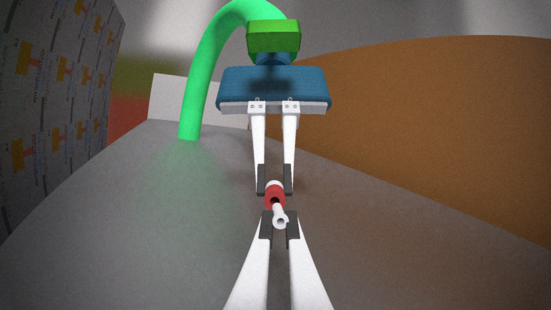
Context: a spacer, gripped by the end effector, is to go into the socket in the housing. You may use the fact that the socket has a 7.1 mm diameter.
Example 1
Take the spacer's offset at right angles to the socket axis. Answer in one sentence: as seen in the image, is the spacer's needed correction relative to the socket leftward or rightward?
Its needed correction is leftward.

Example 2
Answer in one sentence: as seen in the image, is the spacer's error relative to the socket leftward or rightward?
Its error is rightward.

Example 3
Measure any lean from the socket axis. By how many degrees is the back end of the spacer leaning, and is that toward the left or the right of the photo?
3°, toward the right.

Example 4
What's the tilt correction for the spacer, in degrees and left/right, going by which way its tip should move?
3° right

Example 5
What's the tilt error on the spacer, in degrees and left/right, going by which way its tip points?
3° left

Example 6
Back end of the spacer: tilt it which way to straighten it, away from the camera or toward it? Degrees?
Away from the camera, 8°
